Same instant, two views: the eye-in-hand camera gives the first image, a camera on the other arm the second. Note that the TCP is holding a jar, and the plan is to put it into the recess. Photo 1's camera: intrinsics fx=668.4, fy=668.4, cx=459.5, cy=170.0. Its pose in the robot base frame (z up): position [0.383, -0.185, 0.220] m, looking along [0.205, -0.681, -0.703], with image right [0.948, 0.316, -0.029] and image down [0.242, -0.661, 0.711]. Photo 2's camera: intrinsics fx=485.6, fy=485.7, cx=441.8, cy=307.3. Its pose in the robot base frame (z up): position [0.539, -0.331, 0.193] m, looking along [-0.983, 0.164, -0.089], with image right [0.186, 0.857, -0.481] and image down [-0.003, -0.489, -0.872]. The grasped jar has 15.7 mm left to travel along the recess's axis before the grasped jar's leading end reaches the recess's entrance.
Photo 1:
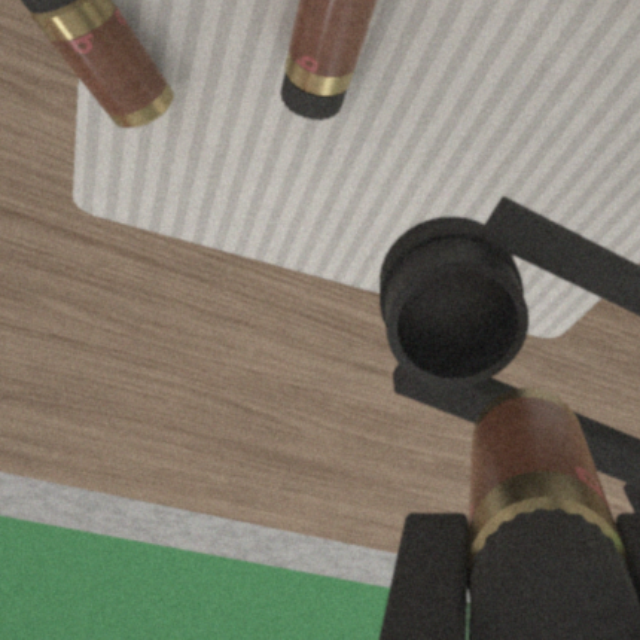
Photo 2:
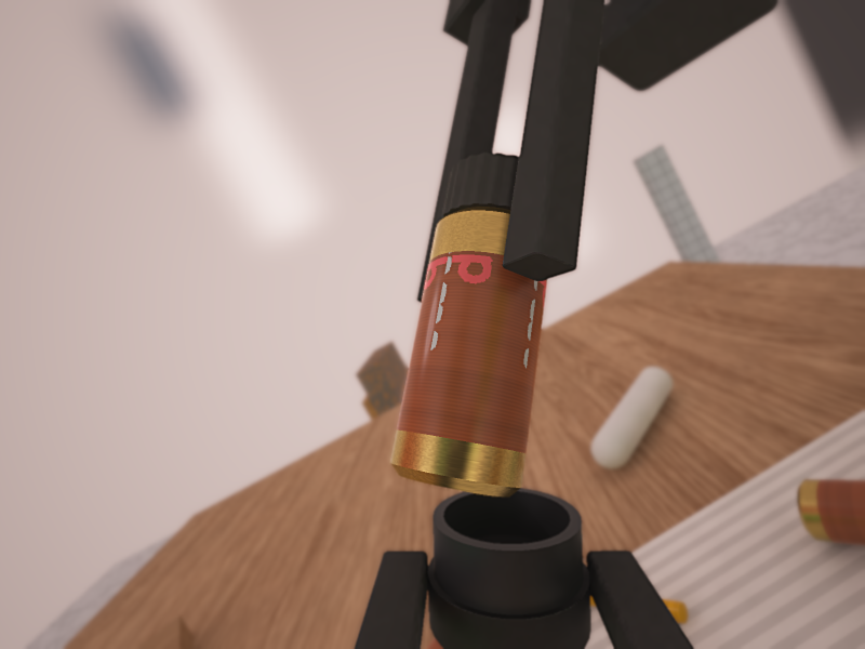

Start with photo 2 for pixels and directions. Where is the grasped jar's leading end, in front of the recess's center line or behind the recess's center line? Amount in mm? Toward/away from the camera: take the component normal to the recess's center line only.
23.9 mm in front

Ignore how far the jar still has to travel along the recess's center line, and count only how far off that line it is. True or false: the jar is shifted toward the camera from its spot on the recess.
True

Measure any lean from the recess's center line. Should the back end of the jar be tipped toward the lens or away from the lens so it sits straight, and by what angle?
Toward the lens, 17°

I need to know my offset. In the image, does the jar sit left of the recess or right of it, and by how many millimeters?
Left of it, 11.0 mm

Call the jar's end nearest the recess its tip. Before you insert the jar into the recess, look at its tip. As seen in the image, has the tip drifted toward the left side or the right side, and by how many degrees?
The left side, 10 degrees

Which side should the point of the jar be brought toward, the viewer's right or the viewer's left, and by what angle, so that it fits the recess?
The viewer's right, 10°

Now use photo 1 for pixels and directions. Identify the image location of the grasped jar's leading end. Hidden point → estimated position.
(526, 439)

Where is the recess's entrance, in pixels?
(458, 326)

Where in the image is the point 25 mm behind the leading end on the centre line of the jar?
(534, 491)

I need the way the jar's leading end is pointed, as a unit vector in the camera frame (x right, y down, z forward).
[0.04, -0.02, 1.00]

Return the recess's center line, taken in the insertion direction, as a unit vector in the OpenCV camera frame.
[-0.12, -0.32, 0.94]

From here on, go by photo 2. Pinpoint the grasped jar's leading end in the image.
(453, 485)

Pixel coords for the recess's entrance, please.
(505, 513)

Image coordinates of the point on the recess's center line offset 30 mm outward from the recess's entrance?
(502, 389)

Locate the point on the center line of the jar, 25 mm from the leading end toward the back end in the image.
(473, 359)

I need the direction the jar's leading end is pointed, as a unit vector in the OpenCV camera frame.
[-0.17, 0.95, -0.27]

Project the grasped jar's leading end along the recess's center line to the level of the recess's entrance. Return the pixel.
(455, 566)

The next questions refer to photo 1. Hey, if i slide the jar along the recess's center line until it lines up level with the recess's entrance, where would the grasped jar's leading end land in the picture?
(513, 396)
